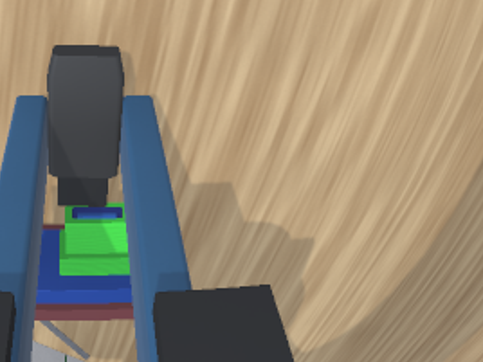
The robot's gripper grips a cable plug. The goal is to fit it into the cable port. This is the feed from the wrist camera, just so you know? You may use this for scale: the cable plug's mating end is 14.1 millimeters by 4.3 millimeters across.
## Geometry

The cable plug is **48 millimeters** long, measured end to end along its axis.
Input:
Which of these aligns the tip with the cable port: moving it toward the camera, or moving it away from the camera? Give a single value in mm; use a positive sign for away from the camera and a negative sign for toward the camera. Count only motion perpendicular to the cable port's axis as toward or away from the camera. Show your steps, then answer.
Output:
Tip at (82, 202), cable port at (97, 212)
Gap along the axis ≈ 2.9 mm
Pushed straight in, it lands at (82, 209)
Its miss has a component of 3.3 px away from the camera
Scale that way ≈ 2.26 px/mm
Offset = 3.3 / 2.26 = 1.5 mm
So: -1.5
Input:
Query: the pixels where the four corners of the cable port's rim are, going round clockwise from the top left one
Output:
(71, 207), (121, 206), (123, 218), (71, 219)
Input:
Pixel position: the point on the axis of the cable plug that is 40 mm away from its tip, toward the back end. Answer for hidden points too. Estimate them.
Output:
(85, 81)
